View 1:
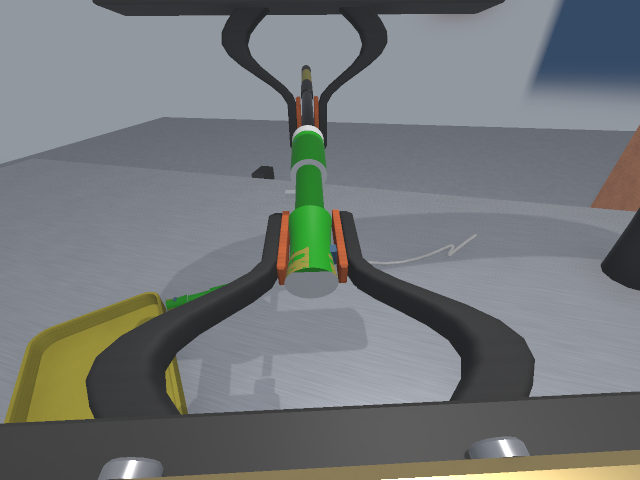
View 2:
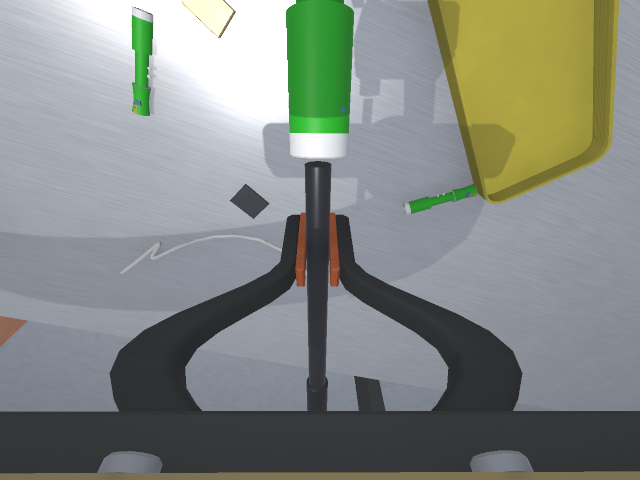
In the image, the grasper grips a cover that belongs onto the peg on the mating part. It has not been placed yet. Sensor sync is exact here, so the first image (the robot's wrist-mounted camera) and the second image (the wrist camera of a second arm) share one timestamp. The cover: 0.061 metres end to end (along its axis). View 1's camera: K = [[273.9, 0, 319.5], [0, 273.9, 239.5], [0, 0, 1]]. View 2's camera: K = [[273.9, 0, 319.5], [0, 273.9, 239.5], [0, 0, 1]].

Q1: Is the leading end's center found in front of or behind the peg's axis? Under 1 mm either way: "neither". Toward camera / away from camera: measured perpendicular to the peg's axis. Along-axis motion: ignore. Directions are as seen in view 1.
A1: in front
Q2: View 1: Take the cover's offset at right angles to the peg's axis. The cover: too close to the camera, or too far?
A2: Too close
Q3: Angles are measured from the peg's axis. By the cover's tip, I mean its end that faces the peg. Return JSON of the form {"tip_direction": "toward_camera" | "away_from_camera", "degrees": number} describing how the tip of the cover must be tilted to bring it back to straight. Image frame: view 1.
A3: {"tip_direction": "away_from_camera", "degrees": 6.9}
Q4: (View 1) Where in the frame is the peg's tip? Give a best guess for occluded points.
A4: [308, 142]
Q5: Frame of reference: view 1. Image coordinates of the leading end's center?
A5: [307, 140]
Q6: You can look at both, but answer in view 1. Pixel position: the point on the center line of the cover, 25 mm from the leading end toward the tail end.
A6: [308, 180]
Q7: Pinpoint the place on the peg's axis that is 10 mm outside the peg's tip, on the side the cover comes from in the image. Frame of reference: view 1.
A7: [308, 153]
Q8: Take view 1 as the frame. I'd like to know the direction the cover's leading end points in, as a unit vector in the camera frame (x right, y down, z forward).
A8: [-0.04, -0.73, 0.68]
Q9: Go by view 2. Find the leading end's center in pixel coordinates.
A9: [319, 155]
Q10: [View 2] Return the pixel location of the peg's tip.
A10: [318, 164]
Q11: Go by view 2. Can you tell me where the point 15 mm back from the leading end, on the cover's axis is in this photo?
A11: [319, 66]
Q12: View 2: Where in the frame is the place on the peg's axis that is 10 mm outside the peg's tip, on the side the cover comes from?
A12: [318, 110]
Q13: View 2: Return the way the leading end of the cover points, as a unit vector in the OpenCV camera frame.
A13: [-0.01, 0.93, 0.38]
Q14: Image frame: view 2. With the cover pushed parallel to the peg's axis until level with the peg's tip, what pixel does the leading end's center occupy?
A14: [318, 166]
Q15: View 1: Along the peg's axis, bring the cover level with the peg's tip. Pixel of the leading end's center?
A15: [307, 138]
